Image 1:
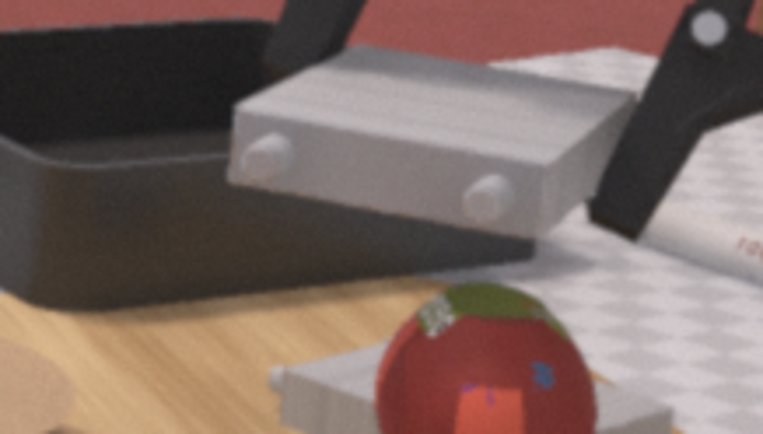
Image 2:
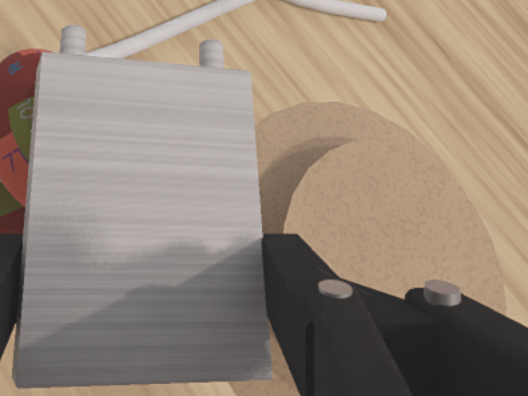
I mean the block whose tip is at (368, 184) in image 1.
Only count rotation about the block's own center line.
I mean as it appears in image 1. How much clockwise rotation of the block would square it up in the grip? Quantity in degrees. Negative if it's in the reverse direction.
15
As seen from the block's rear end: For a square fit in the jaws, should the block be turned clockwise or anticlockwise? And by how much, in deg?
anticlockwise, 15°
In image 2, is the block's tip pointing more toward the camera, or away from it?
away
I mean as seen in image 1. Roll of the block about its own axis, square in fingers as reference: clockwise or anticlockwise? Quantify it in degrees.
anticlockwise, 15°
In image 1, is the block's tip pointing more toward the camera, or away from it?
toward
